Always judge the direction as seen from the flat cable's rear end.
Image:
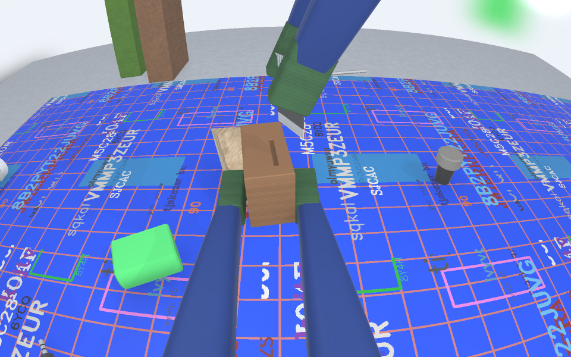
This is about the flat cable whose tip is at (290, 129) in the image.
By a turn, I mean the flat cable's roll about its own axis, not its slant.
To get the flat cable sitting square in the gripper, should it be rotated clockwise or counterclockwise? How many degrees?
28° clockwise
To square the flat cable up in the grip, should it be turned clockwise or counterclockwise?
Clockwise
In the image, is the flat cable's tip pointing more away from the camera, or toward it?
Away
